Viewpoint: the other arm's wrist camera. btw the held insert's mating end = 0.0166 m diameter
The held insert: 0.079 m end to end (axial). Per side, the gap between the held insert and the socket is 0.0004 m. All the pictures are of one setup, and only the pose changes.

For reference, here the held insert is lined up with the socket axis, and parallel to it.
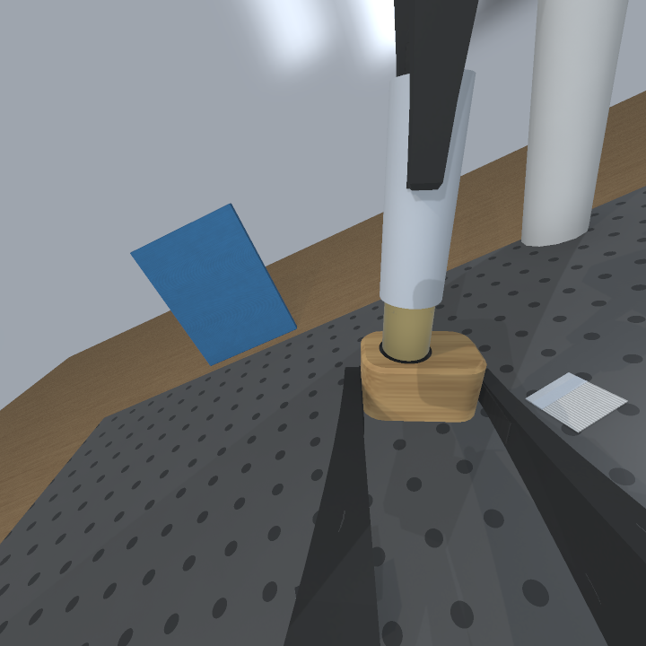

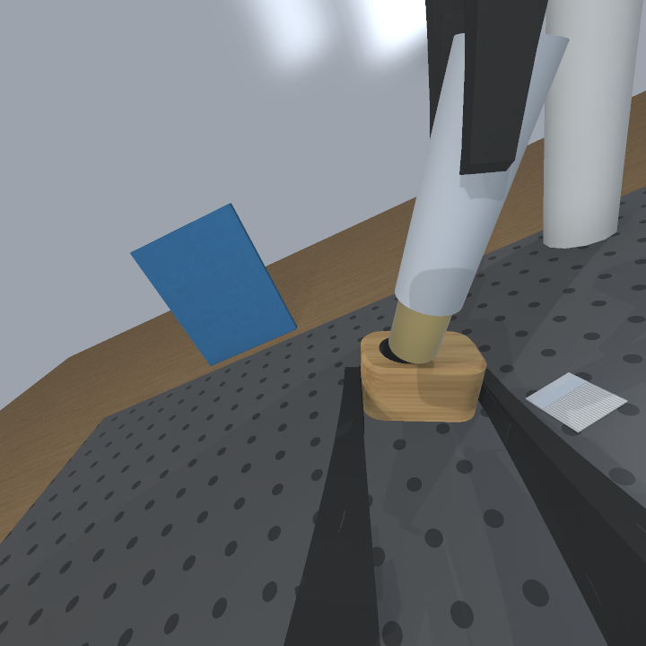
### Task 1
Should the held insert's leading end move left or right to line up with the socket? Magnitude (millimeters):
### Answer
2.4 mm left
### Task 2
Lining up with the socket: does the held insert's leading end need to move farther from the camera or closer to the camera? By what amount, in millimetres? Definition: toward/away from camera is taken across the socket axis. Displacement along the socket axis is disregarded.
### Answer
5.2 mm farther
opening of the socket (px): (405, 348)
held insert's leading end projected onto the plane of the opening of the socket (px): (411, 357)

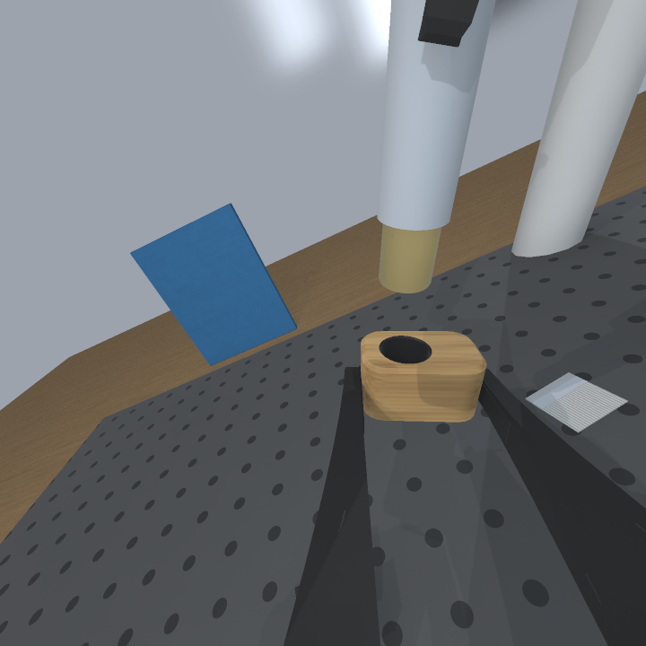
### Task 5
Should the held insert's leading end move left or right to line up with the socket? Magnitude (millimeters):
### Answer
2.3 mm right
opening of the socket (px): (405, 348)
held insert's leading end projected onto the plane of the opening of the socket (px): (398, 348)

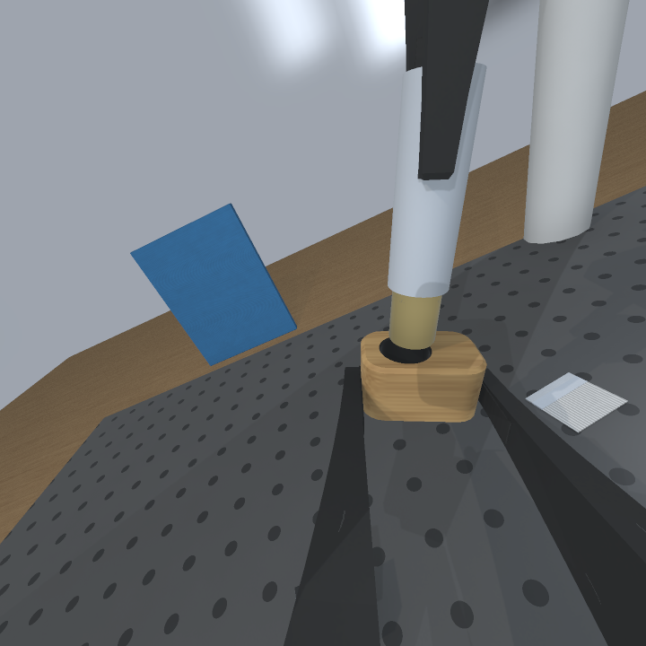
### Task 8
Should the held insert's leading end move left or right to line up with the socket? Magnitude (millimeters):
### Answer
1.8 mm left
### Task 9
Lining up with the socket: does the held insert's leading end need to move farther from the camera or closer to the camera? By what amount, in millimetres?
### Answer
4.8 mm closer
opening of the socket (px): (405, 348)
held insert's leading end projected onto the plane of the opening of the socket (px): (410, 342)

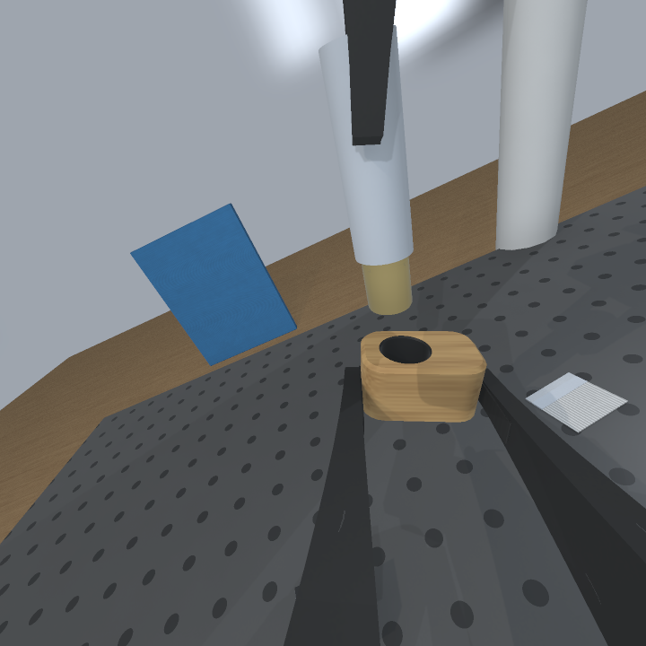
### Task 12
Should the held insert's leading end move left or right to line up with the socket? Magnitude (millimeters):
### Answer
6.7 mm right
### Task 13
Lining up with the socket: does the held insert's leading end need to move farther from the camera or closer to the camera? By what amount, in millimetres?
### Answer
12.5 mm closer
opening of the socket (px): (405, 348)
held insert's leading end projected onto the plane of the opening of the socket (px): (388, 330)

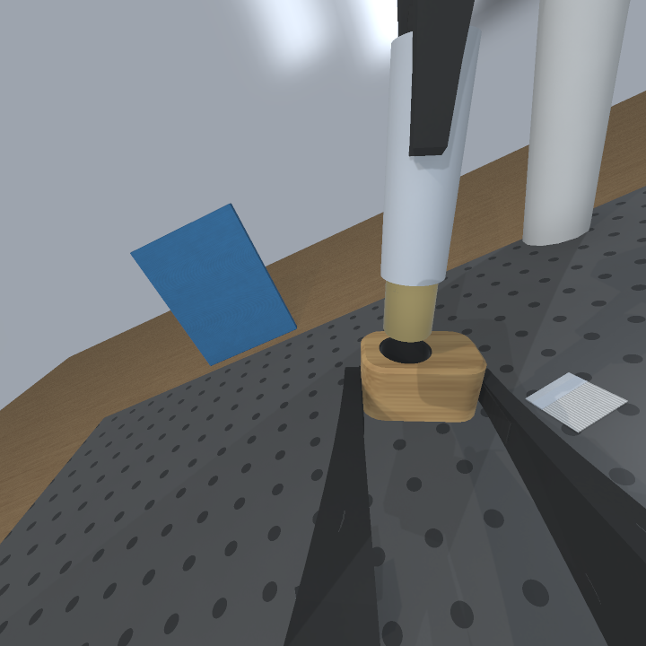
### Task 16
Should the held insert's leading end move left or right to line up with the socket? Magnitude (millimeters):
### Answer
0.0 mm
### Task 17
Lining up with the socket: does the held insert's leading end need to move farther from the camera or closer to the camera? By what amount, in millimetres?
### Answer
0.4 mm closer
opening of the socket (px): (405, 348)
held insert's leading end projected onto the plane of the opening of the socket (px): (405, 348)
